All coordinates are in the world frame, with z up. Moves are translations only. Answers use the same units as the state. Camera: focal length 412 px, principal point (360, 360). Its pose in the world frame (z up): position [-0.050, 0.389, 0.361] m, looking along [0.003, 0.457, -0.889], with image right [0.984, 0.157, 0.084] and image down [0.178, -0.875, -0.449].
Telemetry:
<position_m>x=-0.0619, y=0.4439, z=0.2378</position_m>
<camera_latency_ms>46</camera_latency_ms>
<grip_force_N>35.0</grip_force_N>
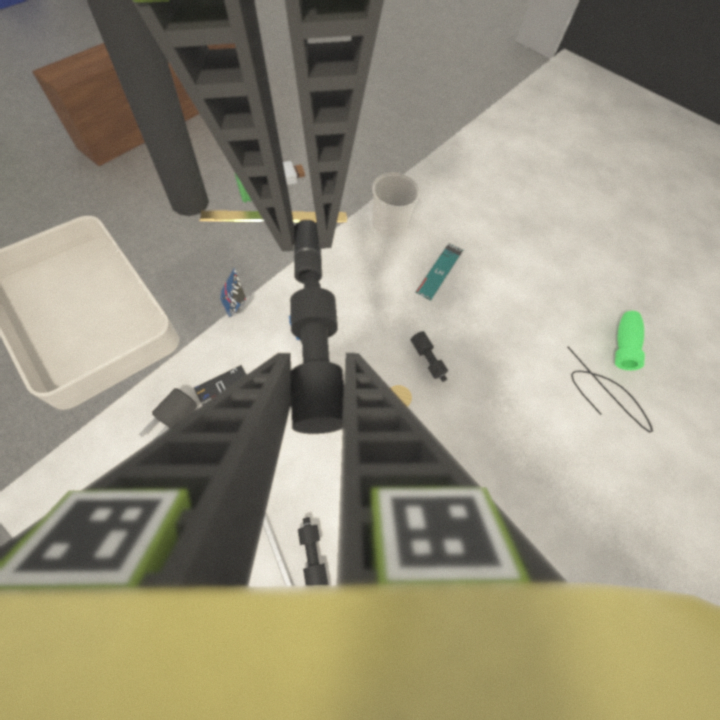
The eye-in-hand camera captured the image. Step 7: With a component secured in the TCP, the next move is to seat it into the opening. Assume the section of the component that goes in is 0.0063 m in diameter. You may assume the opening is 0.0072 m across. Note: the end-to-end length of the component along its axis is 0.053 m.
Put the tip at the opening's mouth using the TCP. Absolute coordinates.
x=-0.0638, y=0.4462, z=0.2388
